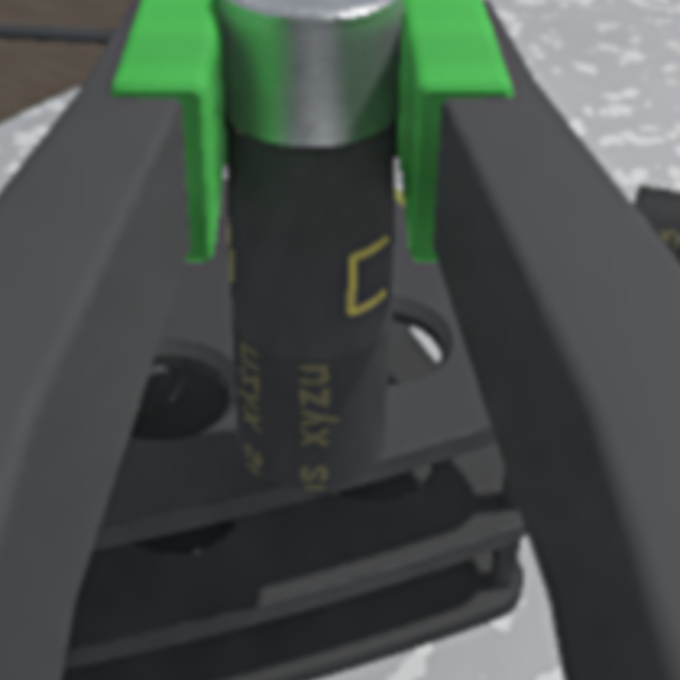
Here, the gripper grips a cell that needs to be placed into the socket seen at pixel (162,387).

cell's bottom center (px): (311, 440)
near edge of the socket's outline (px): (161, 432)
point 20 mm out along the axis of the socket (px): (154, 287)
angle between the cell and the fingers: 91°
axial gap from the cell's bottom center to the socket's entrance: 6.8 mm
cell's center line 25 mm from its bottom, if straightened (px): (311, 302)

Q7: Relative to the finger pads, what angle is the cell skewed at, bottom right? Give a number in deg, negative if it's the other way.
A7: 0

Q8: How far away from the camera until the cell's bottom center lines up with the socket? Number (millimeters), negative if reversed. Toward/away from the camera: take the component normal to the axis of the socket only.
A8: 21.5
